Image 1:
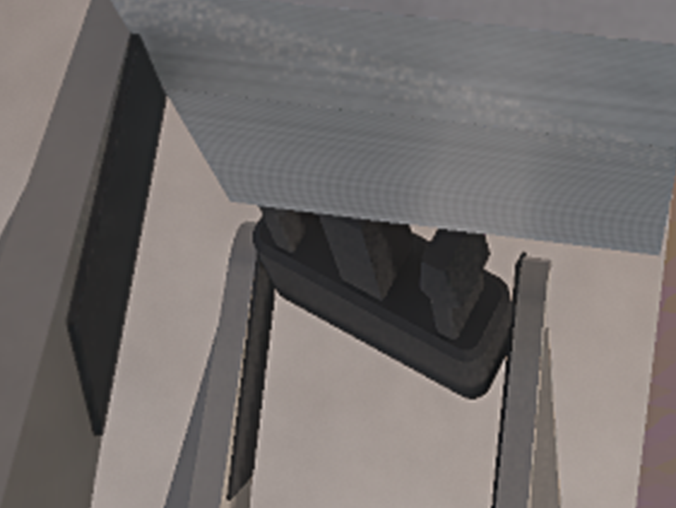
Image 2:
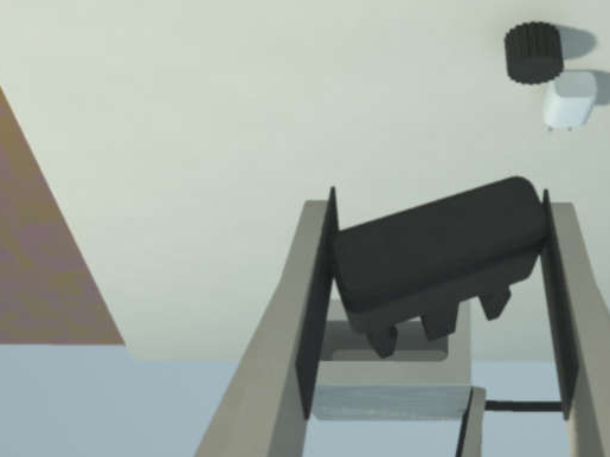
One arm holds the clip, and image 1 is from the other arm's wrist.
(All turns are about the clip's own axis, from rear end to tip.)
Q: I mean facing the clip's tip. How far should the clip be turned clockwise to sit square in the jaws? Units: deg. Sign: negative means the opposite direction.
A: -20
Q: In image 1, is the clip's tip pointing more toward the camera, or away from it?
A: toward
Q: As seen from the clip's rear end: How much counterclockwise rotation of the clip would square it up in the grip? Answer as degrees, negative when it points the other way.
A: -20
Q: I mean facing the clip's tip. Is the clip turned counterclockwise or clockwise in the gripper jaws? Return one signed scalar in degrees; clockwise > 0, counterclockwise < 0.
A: 20
